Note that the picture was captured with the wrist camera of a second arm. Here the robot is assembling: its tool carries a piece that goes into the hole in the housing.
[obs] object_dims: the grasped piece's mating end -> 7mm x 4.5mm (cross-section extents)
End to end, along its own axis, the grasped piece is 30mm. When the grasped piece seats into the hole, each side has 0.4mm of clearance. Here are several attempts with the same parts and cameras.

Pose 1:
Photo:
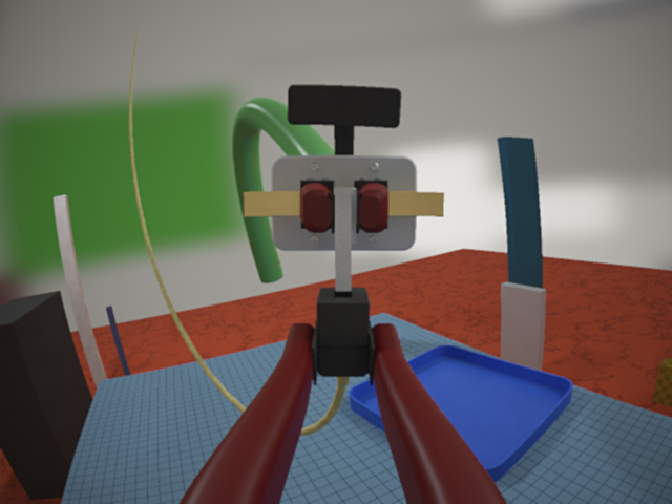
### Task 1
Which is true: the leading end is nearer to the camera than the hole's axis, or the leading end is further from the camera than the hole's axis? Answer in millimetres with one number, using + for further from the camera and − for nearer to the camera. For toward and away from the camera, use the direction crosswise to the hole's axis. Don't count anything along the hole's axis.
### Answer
0.0

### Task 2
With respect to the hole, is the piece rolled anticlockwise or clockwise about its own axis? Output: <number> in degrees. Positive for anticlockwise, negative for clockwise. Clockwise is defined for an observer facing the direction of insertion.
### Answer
0

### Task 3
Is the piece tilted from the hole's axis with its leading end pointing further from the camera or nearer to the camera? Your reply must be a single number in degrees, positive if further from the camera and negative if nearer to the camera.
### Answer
0
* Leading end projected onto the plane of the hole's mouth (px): [343, 294]
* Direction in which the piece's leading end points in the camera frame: [0.00, 0.99, 0.13]

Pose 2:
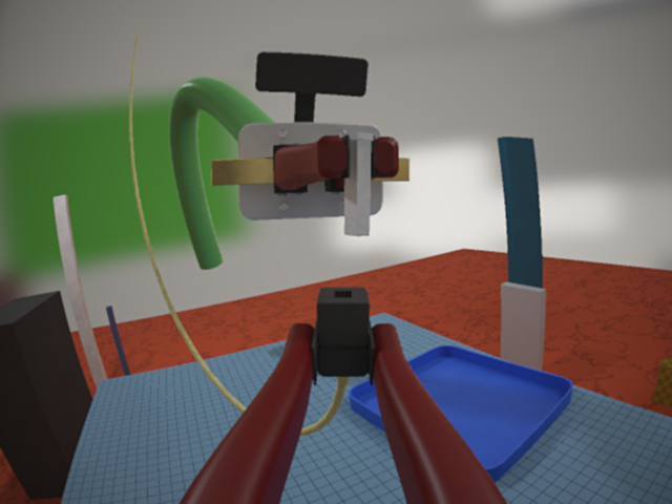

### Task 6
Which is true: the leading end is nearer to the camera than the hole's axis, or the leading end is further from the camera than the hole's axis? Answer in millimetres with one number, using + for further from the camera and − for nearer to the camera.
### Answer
1.4

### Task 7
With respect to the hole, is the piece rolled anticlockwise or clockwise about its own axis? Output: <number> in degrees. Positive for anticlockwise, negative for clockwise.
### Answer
30

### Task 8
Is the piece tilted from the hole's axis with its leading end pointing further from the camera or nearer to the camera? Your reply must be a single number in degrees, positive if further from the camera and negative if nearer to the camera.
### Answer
-2
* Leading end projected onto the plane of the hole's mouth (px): [356, 293]
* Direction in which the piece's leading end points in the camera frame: [-0.01, 1.00, 0.09]

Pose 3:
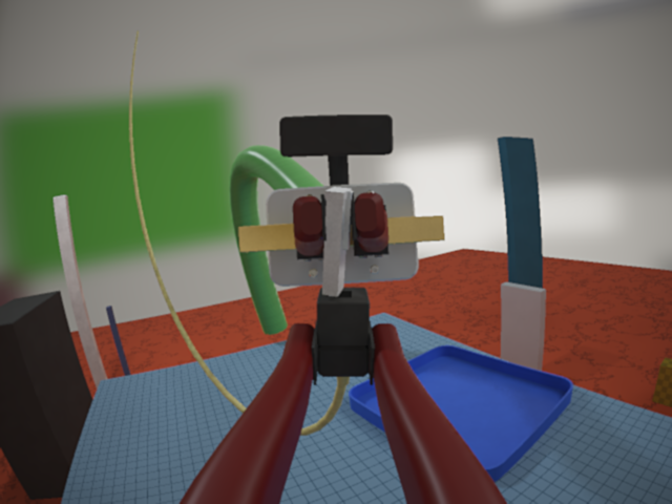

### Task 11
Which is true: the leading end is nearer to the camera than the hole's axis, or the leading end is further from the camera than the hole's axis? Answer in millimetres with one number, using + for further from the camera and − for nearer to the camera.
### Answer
-2.2

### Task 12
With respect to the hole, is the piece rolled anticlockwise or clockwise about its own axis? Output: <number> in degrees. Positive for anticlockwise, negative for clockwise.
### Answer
-14

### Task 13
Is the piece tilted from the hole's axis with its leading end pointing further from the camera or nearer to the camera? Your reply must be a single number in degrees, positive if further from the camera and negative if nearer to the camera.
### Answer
9
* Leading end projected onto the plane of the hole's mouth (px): [333, 296]
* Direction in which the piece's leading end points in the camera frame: [-0.06, 0.96, 0.29]

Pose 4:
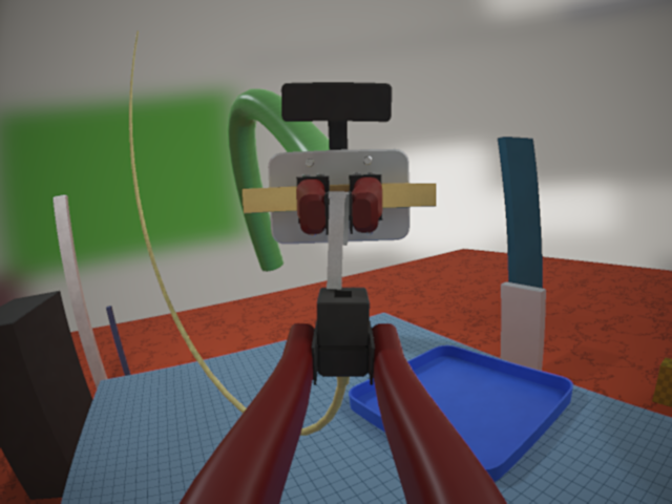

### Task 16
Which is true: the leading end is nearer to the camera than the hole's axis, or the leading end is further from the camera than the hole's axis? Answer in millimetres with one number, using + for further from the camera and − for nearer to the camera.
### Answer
6.4

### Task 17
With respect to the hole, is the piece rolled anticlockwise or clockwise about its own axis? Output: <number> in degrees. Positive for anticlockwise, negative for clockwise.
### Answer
0

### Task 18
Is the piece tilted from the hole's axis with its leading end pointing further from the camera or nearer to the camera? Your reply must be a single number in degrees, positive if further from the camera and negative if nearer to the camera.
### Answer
-3
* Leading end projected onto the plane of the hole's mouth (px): [334, 288]
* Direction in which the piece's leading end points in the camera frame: [-0.04, 1.00, 0.08]

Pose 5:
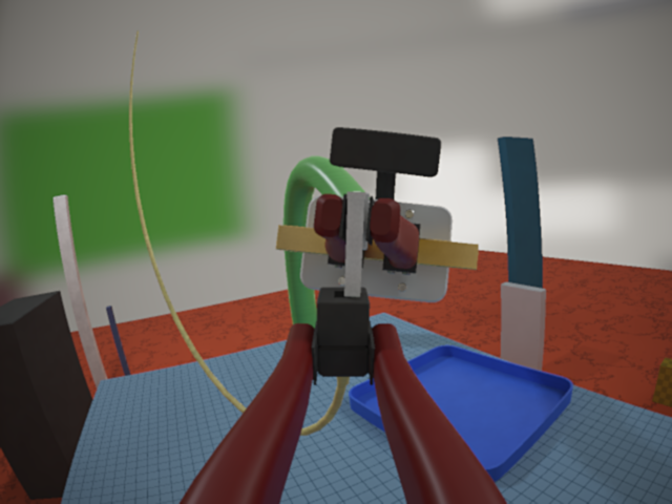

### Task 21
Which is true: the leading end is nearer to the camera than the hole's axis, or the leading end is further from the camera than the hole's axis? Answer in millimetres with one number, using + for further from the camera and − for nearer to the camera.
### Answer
-1.0

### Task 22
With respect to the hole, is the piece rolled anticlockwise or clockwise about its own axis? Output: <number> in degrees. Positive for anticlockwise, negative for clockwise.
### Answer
-1

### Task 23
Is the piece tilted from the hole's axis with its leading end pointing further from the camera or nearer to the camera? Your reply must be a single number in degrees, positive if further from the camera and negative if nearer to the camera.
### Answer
1
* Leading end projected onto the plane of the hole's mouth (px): [352, 295]
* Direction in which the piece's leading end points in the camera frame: [-0.03, 0.99, 0.15]

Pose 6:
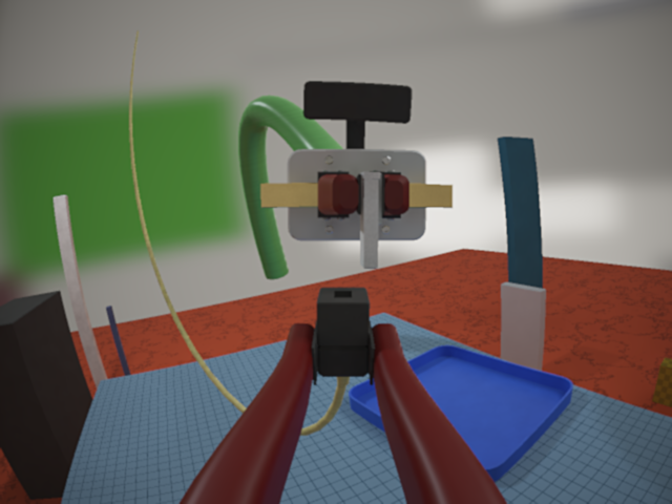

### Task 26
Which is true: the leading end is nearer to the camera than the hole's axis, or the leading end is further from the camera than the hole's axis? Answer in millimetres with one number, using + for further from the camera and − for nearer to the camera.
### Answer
9.5

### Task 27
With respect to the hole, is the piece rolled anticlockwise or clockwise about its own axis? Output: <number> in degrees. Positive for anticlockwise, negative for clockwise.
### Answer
6

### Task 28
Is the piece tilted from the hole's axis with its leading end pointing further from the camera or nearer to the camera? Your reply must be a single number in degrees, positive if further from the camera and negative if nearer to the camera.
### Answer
0
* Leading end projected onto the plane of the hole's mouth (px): [368, 286]
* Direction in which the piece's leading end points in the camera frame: [0.00, 0.99, 0.13]

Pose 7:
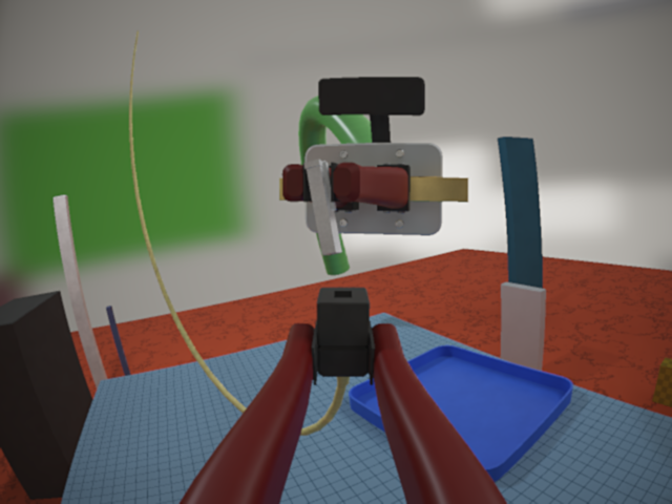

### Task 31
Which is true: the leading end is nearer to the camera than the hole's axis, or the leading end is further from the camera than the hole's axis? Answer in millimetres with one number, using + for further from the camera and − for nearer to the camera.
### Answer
7.8

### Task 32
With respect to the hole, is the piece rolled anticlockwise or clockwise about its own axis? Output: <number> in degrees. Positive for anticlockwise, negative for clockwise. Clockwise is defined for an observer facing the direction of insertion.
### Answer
-13

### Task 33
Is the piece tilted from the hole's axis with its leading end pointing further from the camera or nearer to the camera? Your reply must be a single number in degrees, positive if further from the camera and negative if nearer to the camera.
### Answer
-12
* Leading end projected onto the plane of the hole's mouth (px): [332, 287]
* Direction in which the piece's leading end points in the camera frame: [0.18, 0.98, -0.06]

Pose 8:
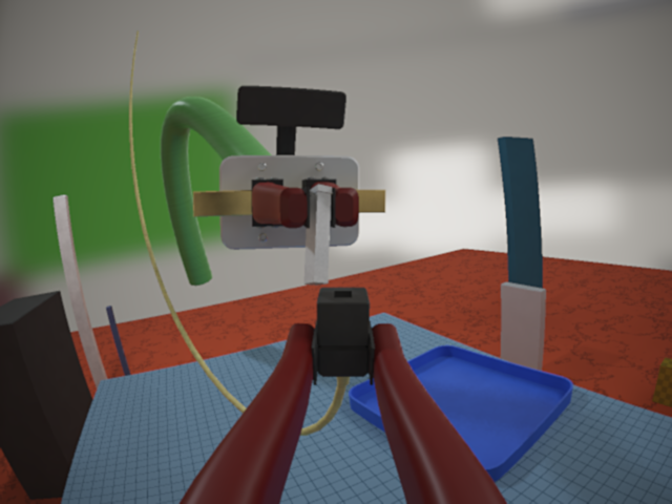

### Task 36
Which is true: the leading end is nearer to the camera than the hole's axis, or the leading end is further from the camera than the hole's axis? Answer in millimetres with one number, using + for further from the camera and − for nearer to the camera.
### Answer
0.9

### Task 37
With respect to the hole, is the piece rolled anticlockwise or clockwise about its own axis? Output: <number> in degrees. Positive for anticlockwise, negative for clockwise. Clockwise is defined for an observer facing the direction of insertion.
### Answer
30

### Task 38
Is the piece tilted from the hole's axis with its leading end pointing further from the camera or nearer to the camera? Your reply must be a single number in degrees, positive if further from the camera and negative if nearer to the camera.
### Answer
-19
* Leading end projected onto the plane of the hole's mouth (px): [315, 293]
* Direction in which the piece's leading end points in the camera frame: [-0.02, 0.98, -0.20]
